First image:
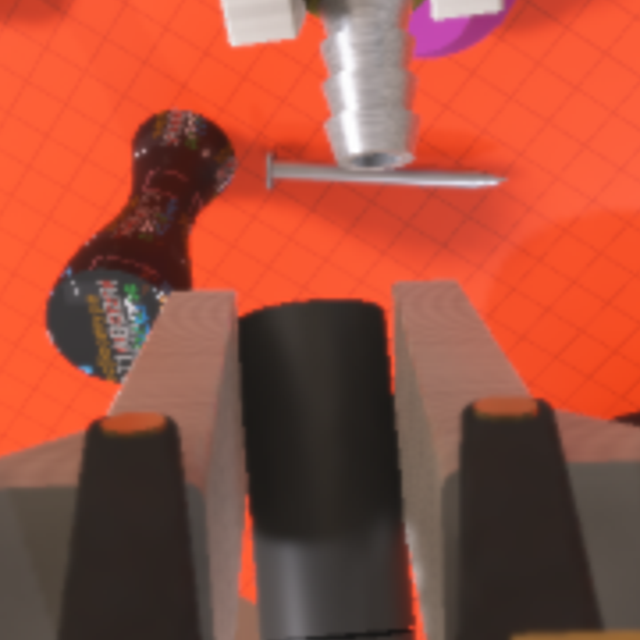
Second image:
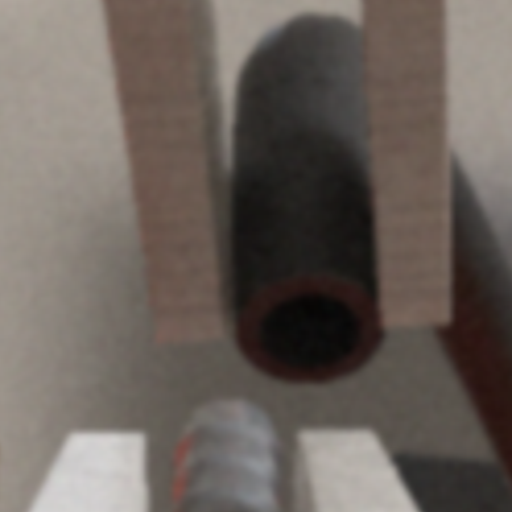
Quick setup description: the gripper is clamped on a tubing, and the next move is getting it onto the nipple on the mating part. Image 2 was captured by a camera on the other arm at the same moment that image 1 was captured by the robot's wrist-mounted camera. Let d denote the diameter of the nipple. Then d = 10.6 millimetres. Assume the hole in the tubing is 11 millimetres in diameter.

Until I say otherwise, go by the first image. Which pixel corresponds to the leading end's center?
(310, 315)
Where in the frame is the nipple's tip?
(375, 160)
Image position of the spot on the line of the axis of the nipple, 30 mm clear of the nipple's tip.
(393, 437)
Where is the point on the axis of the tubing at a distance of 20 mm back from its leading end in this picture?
(326, 500)
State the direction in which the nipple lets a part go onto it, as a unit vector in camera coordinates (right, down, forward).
[-0.06, -0.99, 0.15]
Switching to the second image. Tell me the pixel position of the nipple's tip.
(229, 429)
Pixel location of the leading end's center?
(310, 332)
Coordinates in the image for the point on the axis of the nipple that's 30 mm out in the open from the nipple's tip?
(235, 241)
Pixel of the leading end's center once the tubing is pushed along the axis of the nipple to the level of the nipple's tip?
(311, 438)
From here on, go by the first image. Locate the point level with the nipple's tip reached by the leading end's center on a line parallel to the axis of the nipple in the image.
(301, 169)
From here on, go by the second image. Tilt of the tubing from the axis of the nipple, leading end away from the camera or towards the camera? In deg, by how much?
2° away
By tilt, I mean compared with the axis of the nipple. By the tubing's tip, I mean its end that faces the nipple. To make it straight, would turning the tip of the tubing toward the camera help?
Yes
